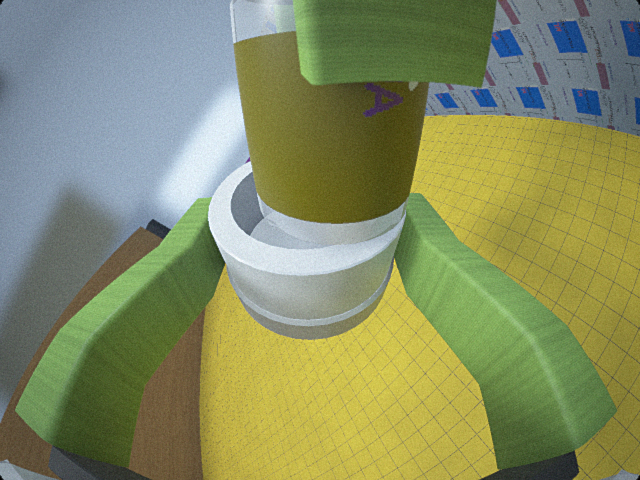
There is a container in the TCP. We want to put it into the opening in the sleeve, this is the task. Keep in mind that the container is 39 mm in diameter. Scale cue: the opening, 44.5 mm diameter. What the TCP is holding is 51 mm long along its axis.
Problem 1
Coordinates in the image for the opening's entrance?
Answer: (306,190)

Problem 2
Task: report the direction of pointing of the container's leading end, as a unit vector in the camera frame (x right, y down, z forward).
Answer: [0.02, 0.72, 0.70]

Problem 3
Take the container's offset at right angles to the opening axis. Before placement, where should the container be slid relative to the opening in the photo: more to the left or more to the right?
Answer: It should be slid more to the left.

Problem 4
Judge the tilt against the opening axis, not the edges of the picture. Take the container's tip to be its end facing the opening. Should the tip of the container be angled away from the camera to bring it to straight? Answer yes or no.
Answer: yes

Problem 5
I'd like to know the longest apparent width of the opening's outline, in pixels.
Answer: 152

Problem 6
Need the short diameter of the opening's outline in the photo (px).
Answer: 93

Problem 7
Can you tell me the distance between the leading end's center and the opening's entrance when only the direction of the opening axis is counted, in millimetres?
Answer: 1

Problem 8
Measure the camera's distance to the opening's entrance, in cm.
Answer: 7.2 cm

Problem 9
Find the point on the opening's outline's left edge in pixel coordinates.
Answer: (232,193)

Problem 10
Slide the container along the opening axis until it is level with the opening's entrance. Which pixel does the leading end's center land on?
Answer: (333,202)

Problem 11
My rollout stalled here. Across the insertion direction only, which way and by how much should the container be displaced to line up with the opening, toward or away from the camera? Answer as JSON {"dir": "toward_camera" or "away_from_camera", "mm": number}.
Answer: {"dir": "away_from_camera", "mm": 5}

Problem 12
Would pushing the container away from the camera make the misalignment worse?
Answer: No

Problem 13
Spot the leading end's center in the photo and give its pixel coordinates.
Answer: (333,198)

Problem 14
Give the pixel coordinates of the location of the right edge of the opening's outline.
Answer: (381,190)

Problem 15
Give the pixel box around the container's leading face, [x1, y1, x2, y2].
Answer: [268, 168, 397, 244]
